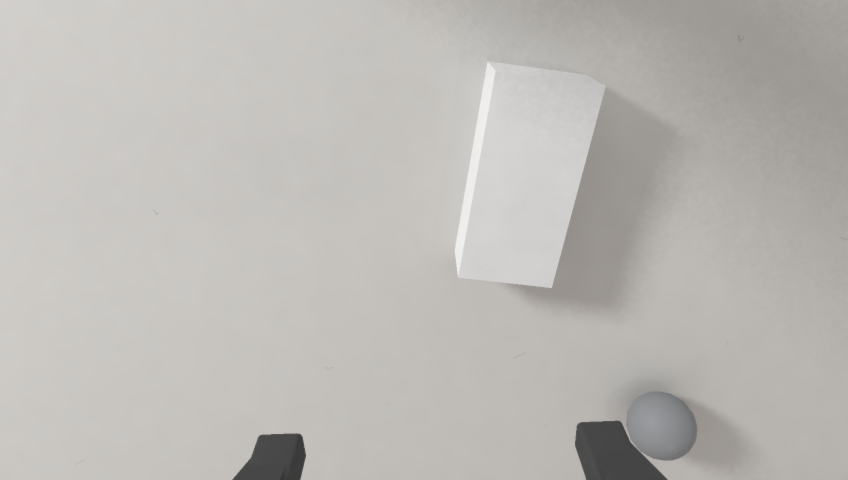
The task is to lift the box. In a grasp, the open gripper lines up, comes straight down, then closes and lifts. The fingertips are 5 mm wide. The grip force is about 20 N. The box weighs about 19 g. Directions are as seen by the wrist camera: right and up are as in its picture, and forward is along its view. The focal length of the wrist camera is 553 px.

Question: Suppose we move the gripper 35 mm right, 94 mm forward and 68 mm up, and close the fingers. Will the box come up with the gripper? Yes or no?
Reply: Yes
